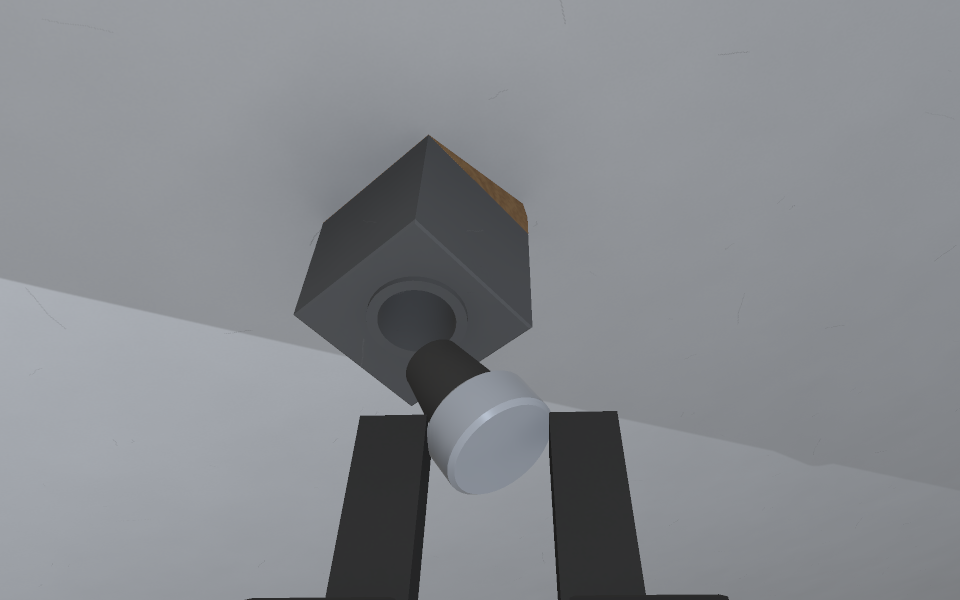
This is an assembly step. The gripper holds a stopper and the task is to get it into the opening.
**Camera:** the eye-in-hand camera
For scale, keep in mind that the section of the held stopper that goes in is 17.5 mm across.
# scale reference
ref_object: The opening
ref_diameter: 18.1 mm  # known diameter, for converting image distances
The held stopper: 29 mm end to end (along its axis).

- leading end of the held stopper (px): x=433, y=364
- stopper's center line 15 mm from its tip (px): x=467, y=406
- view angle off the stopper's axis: 48 degrees
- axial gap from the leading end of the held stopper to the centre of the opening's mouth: 10 mm
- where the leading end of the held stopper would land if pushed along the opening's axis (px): x=436, y=334
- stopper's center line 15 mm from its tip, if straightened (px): x=428, y=413

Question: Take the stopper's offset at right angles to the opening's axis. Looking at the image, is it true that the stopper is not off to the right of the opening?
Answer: No

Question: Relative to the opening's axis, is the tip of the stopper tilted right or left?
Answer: left

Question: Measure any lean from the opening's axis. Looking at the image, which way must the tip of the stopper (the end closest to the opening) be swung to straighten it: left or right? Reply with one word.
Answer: right

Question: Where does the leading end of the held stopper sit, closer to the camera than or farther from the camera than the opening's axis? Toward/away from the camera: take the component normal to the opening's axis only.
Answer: farther

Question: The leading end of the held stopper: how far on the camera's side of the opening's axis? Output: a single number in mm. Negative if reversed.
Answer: -3
